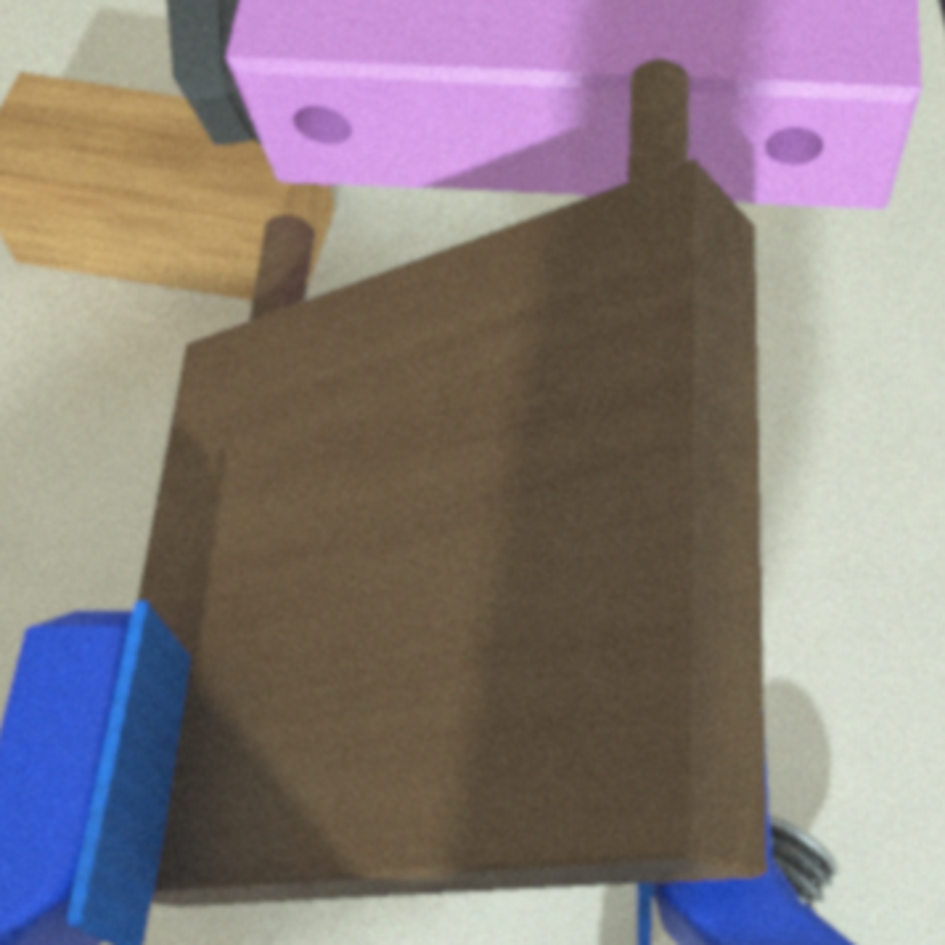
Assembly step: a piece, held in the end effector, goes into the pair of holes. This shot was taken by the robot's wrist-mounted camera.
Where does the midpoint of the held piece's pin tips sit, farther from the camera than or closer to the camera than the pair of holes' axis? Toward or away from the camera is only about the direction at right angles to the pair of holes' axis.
farther
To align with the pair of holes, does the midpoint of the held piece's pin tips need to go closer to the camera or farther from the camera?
closer
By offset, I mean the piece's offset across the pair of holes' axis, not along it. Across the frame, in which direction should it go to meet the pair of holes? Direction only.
right
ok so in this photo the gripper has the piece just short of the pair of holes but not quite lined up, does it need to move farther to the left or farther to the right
farther to the right
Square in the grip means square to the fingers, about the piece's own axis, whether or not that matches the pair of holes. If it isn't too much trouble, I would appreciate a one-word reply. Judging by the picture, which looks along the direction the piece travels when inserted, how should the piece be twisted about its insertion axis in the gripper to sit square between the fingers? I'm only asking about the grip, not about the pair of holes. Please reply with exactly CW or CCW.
CW
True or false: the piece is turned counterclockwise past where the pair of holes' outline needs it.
True
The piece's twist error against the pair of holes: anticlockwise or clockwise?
The twist error is anticlockwise.
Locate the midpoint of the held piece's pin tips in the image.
(459, 156)
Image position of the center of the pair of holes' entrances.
(557, 135)
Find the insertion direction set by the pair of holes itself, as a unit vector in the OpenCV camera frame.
[0.06, -0.91, 0.41]
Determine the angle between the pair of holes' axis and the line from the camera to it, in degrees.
51.4
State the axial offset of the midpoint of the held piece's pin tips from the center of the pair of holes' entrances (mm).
1.4
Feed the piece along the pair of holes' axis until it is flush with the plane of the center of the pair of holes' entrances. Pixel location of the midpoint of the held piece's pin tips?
(461, 143)
